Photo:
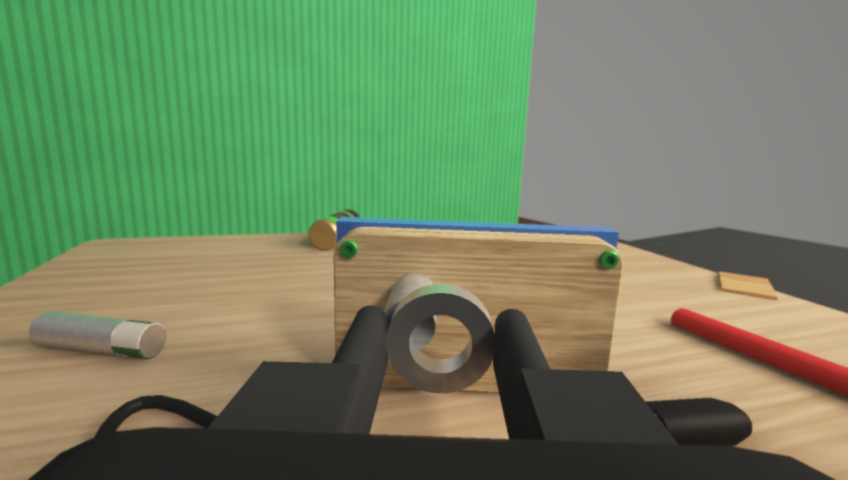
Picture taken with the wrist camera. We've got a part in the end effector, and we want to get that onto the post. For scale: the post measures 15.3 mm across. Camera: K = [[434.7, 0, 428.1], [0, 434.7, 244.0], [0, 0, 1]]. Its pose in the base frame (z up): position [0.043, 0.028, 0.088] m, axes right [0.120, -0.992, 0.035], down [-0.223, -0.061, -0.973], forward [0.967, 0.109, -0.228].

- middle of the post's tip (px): (408, 326)
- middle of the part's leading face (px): (440, 332)
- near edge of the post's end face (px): (410, 300)
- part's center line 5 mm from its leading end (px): (440, 340)
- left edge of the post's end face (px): (381, 323)
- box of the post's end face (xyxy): [381, 300, 435, 351]
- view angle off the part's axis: 25°

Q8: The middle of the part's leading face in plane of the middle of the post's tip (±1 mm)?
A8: yes
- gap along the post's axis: 0.3 mm
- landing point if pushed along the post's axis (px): (440, 332)
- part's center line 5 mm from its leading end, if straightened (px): (440, 340)

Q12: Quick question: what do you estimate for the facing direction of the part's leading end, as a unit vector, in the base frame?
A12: [1.00, 0.08, 0.00]

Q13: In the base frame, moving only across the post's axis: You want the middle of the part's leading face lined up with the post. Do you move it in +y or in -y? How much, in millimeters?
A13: +y, 9.1 mm
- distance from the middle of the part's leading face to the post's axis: 9.3 mm
